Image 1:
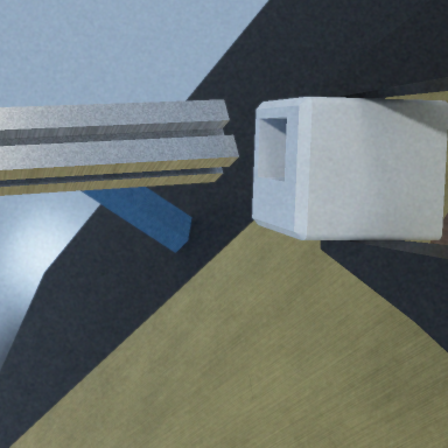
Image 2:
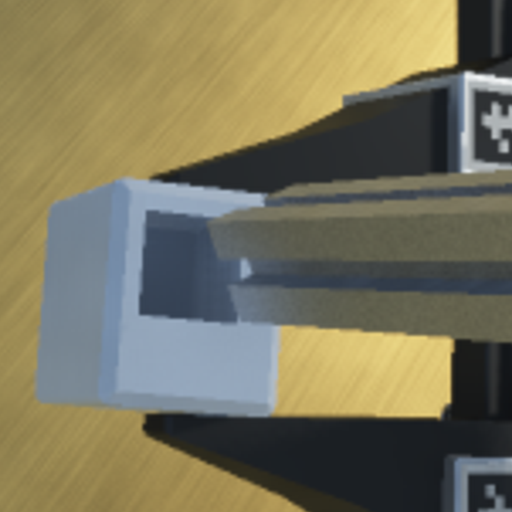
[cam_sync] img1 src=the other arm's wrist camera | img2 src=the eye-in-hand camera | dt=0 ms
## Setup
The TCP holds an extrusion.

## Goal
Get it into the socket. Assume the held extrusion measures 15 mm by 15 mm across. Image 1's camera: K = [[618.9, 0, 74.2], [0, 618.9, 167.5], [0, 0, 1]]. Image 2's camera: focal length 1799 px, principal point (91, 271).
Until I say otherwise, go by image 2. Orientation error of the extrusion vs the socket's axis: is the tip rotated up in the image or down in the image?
Up

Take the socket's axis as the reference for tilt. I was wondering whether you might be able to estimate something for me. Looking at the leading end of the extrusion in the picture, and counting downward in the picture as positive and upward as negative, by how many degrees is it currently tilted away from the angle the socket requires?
-5°

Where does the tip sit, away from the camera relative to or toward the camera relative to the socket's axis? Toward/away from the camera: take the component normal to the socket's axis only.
Away

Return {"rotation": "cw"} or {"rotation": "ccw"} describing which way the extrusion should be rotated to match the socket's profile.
{"rotation": "cw"}

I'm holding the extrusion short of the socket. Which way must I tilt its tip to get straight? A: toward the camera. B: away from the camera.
B

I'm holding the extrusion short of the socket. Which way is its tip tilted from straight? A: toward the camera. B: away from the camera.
A

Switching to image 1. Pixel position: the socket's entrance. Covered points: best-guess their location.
(271, 148)

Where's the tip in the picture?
(219, 141)

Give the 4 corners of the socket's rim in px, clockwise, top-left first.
(259, 118), (286, 117), (284, 181), (257, 176)

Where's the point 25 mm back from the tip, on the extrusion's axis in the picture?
(120, 146)

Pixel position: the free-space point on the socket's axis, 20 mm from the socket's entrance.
(195, 147)

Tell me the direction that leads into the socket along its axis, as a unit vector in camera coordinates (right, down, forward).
[0.99, 0.01, 0.13]

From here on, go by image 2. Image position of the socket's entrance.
(191, 267)

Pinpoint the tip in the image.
(267, 253)

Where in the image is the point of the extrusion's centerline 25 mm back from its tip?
(359, 253)

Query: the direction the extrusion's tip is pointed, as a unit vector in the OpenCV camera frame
[-0.38, -0.01, 0.92]

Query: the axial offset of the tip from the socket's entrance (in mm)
15.9 mm

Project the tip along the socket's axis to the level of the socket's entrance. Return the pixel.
(225, 260)

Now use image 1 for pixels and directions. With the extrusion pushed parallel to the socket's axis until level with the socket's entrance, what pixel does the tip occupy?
(281, 143)
